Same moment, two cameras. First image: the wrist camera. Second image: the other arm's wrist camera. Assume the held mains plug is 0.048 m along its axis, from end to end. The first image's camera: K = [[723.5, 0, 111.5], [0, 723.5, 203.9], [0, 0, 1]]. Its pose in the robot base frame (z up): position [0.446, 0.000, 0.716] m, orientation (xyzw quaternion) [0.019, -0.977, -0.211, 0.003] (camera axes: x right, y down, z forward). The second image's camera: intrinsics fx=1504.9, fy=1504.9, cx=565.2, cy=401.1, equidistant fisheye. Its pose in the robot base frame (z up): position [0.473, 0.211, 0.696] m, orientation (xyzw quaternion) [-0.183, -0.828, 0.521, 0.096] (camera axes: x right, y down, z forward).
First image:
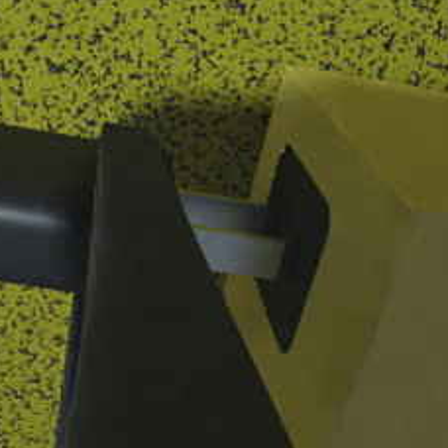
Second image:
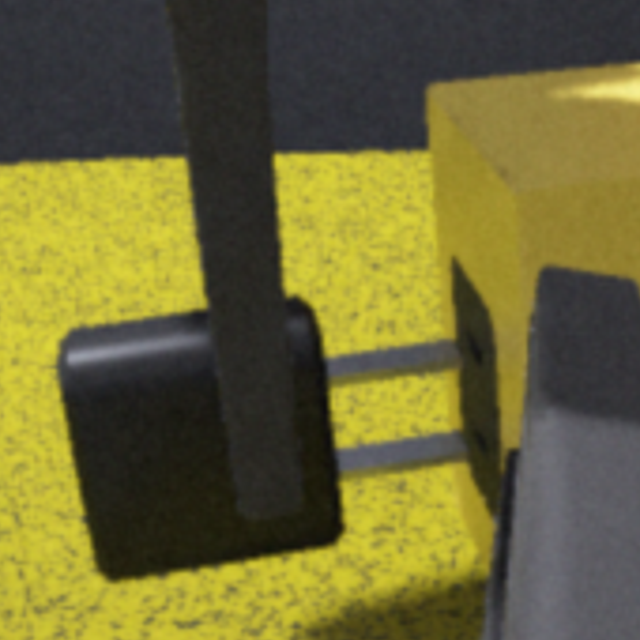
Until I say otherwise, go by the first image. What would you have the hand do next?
It's lined up and straight, so push it straight in.
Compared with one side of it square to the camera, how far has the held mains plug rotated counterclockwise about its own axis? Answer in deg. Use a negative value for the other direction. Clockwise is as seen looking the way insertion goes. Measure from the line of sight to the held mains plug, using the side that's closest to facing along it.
-24.9
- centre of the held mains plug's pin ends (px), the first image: (273, 240)
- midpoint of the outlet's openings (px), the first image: (284, 242)
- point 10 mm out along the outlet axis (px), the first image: (222, 232)
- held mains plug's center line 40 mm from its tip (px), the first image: (20, 199)
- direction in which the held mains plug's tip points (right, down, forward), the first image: [0.99, 0.16, 0.07]
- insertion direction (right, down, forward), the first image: [0.99, 0.16, 0.07]
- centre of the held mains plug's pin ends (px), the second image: (463, 399)
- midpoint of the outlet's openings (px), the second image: (477, 396)
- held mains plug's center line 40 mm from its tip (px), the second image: (141, 449)
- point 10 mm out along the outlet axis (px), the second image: (398, 408)
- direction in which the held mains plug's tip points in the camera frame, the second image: [0.96, -0.15, 0.23]
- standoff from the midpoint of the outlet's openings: 2 mm
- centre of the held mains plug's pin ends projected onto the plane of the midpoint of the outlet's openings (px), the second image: (477, 397)
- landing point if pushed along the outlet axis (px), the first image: (284, 242)
